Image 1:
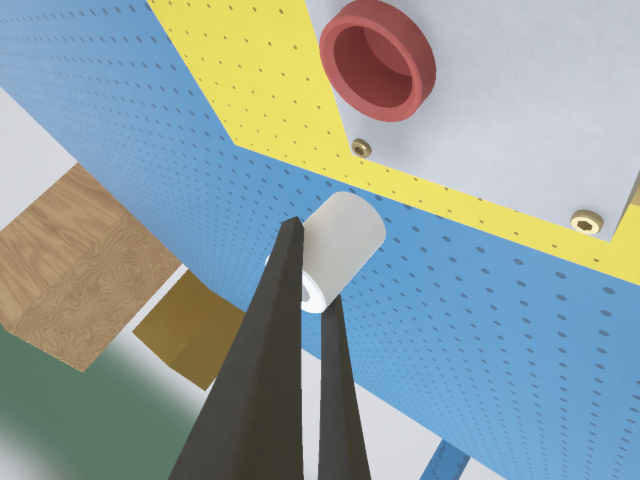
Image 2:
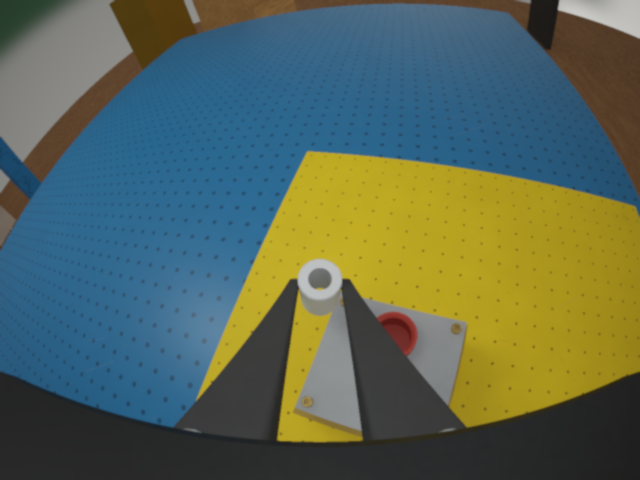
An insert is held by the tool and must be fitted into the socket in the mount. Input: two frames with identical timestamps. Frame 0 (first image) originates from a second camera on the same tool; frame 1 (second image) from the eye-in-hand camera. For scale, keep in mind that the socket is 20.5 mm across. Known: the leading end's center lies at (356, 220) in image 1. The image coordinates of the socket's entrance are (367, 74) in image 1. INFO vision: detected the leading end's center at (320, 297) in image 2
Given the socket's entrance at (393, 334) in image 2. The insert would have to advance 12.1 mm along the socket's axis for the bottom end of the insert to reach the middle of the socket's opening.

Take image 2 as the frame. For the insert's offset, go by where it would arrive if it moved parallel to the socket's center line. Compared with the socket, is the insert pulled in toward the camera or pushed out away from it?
Pushed out
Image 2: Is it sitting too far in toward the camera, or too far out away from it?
Too far out away from it
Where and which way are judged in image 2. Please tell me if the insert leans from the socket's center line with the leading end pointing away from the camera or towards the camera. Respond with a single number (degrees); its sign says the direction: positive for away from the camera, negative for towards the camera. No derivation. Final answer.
8
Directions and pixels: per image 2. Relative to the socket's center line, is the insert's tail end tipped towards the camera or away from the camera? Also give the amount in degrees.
Towards, 8°
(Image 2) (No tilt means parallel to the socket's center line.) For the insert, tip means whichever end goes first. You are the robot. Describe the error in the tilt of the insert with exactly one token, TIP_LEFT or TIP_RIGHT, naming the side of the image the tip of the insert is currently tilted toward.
TIP_LEFT
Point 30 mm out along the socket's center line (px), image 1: (282, 169)
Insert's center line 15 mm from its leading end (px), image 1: (324, 253)
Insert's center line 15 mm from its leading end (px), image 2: (320, 288)
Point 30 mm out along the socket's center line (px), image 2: (395, 316)
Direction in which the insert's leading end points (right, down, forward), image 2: [0.00, 0.47, 0.88]
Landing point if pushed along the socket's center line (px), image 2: (323, 305)
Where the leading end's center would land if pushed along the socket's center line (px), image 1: (379, 190)
